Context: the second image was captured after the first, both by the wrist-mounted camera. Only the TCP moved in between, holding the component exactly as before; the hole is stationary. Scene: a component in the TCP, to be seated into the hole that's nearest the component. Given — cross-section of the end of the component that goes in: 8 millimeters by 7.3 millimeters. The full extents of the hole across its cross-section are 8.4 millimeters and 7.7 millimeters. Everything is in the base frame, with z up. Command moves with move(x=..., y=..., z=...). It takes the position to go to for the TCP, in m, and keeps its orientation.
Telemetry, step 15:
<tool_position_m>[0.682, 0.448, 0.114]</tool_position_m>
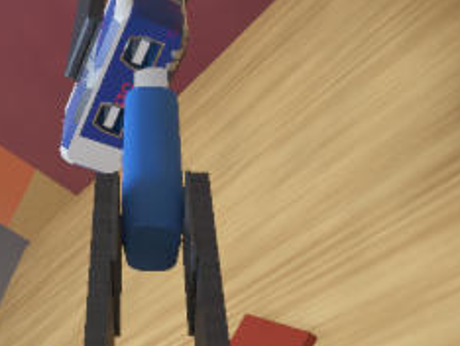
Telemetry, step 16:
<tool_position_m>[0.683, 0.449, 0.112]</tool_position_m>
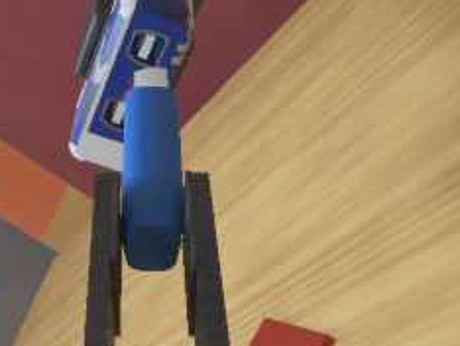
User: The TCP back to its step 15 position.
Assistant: move(x=0.682, y=0.448, z=0.114)
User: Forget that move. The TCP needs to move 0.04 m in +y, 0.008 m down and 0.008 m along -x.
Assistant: move(x=0.675, y=0.489, z=0.104)
